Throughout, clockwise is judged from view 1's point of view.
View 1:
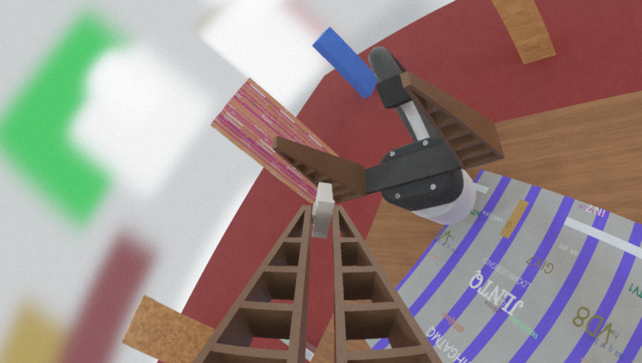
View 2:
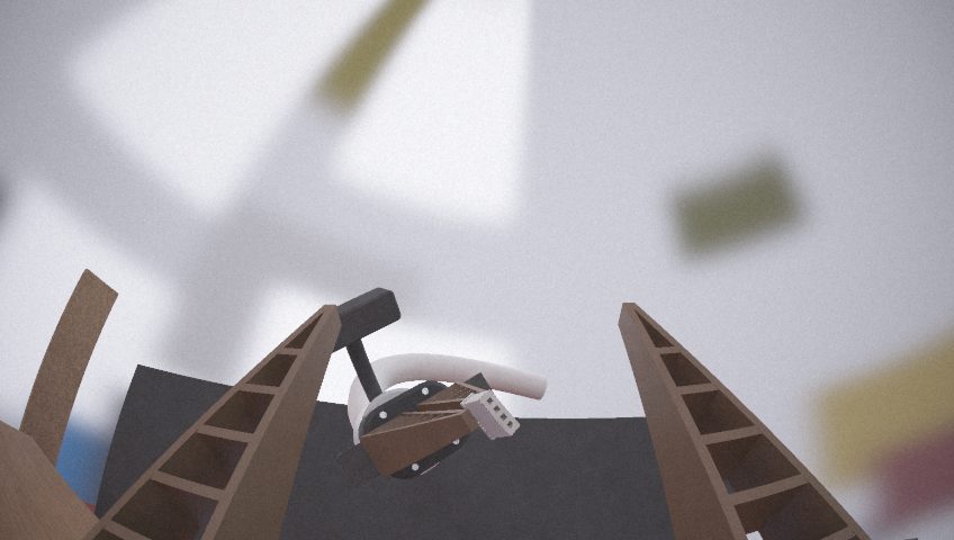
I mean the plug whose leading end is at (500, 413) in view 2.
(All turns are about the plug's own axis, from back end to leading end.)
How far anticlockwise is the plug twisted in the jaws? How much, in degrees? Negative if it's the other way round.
-10
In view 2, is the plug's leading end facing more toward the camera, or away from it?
Toward
